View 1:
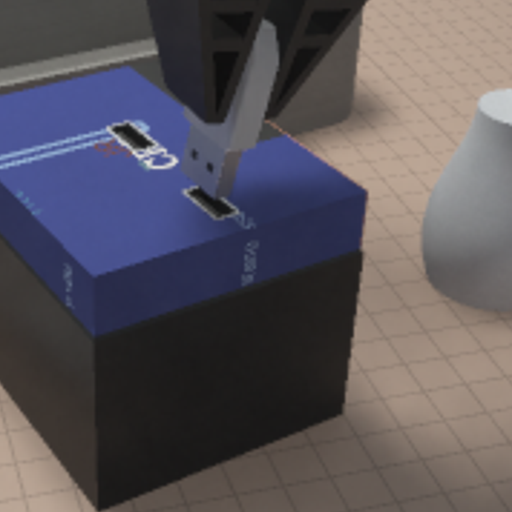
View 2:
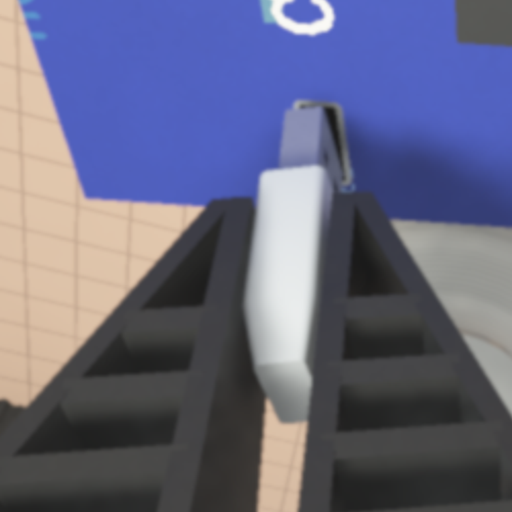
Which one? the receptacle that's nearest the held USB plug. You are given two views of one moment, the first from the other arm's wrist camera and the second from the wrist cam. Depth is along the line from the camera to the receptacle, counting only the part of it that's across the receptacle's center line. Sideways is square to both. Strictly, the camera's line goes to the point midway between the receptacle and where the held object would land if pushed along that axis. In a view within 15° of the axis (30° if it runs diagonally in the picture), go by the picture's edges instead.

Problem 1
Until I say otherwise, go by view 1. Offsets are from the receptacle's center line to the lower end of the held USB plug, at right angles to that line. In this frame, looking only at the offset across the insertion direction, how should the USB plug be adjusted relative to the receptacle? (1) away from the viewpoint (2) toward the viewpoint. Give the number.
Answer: 2

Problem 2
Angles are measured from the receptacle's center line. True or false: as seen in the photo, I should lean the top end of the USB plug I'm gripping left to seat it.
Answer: True

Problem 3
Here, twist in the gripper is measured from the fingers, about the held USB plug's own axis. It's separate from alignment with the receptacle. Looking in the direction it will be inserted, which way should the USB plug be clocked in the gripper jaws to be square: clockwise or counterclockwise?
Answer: Clockwise

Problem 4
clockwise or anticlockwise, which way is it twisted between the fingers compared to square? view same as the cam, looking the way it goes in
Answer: anticlockwise

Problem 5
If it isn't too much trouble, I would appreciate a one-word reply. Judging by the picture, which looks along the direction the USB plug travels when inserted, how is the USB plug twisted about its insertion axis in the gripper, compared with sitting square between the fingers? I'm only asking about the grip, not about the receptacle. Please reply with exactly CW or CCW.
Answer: CCW

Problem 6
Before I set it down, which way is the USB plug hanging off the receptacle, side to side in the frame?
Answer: Left

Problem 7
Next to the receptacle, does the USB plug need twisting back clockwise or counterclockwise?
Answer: clockwise

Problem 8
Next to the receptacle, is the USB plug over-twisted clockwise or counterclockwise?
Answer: counterclockwise

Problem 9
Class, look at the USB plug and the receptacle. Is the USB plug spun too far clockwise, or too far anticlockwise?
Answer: anticlockwise
